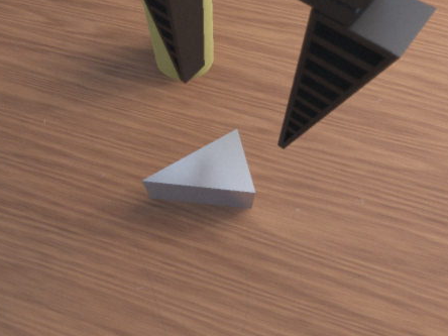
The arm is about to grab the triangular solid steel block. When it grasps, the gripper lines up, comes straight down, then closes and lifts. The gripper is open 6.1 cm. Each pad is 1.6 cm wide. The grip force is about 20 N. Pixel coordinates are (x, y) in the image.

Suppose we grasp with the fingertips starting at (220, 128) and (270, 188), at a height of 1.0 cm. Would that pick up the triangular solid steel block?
No
